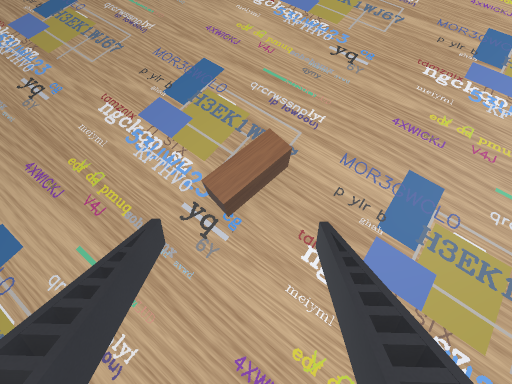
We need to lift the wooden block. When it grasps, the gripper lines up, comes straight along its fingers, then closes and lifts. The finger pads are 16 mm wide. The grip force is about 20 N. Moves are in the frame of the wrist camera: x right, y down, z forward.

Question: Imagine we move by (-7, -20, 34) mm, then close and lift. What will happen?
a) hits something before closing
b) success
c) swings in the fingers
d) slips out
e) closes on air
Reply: d

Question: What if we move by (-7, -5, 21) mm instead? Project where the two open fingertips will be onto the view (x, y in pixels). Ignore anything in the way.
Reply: (164, 217) and (295, 220)

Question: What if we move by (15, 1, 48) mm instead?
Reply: (210, 221) and (321, 223)
